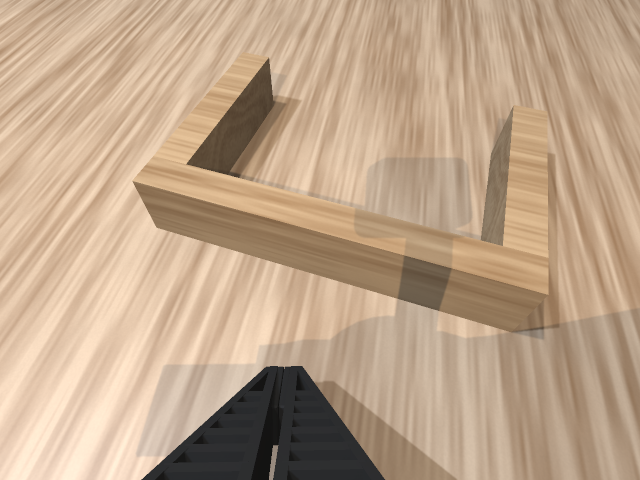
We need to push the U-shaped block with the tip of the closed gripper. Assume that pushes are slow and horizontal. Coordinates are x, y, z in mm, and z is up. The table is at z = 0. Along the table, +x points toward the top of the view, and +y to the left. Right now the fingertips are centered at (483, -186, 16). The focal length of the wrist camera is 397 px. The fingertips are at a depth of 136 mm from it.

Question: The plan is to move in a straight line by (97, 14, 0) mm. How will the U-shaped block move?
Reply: It slides, and turns clockwise by about 20° (seen from above).

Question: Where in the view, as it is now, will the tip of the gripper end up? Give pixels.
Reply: (266, 180)

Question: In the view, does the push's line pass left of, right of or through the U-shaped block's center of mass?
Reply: Left of it
